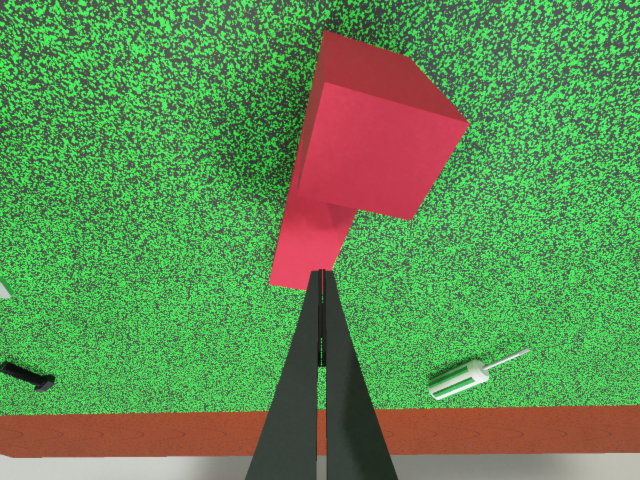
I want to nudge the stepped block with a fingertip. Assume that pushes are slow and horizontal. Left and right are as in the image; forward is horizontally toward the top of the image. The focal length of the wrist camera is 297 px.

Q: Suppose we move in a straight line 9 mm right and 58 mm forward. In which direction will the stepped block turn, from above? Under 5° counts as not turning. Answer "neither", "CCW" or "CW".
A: neither

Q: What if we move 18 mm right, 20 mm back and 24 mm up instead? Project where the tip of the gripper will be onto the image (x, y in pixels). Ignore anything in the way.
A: [362, 348]

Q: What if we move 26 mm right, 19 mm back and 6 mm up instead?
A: [375, 313]
